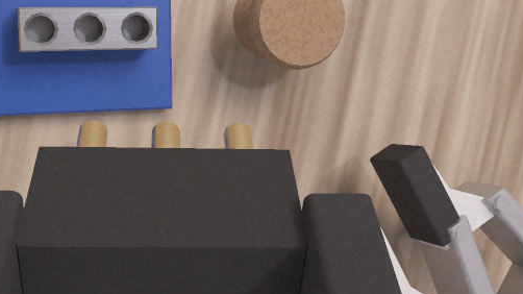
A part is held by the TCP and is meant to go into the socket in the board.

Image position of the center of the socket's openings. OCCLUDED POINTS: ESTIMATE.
(90, 28)

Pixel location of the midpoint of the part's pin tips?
(166, 132)

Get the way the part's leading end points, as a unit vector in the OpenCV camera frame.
[-0.05, -0.56, 0.83]

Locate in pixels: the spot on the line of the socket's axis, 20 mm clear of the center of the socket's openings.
(99, 31)

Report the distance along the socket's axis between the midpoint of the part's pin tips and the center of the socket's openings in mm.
Unclear from nearly end-on: probably 54 to 75 mm. A side view would help.

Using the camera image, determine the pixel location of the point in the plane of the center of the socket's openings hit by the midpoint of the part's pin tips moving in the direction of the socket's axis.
(110, 89)

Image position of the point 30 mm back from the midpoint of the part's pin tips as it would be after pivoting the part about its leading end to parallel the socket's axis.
(213, 170)

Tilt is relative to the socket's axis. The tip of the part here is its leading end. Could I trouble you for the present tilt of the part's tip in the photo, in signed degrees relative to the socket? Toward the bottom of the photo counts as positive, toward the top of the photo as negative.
-28°

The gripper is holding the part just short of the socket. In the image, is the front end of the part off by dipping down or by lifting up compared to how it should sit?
up

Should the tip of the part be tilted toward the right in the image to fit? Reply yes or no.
no

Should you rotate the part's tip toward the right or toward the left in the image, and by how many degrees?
Toward the left, 11°

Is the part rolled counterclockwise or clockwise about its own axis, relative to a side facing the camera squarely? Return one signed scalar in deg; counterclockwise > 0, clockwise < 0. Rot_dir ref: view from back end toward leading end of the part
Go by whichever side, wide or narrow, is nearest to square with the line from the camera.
0

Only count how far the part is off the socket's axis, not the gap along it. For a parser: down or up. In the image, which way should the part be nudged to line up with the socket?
up

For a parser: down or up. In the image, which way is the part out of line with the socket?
down
